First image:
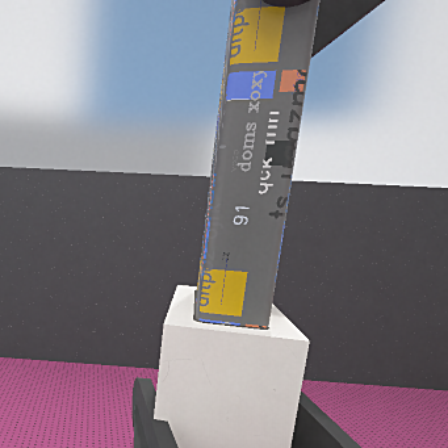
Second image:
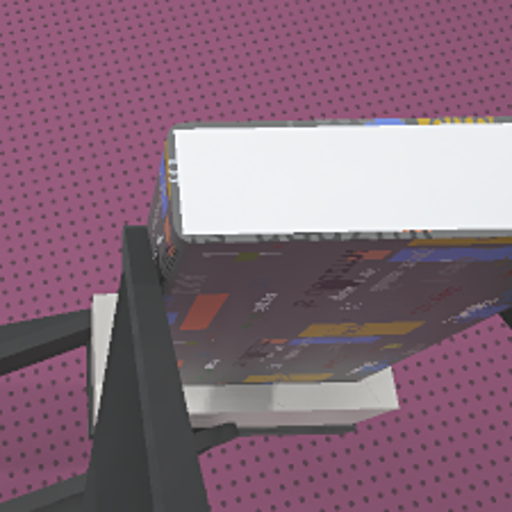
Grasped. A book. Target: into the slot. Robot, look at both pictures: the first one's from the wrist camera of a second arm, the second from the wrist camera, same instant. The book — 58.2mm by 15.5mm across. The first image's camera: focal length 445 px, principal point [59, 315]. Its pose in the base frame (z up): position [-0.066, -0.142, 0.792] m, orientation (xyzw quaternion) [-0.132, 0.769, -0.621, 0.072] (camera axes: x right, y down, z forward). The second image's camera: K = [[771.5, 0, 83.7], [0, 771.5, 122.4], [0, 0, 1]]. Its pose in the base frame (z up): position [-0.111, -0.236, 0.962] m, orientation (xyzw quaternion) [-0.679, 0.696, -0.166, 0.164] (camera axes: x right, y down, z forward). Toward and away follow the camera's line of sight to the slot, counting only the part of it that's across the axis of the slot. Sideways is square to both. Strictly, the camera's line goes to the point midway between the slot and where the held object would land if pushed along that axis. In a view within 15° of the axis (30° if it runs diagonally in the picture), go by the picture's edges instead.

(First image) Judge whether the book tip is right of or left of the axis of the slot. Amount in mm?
0.2 mm right
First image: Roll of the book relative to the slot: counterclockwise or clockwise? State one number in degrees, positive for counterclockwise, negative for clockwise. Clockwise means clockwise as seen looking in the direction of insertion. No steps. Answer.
0
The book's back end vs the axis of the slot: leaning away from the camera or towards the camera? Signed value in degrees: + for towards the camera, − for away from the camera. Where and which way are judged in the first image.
0
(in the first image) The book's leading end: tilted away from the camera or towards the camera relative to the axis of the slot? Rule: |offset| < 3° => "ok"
ok
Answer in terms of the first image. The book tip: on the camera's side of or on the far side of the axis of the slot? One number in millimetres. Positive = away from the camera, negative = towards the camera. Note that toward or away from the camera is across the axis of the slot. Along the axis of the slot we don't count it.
0.3
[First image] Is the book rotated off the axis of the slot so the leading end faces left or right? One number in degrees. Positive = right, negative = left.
0
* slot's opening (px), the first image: [224, 304]
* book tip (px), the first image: [225, 303]
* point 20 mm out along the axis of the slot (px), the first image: [233, 233]
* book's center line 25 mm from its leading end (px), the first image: [237, 213]
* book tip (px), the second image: [243, 350]
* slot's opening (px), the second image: [241, 349]
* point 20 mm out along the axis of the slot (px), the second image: [258, 331]
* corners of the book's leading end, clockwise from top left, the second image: [121, 320], [356, 315], [368, 380], [124, 386]
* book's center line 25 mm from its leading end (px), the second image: [265, 327]
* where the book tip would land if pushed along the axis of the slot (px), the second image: [242, 350]
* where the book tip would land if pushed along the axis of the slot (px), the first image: [224, 304]
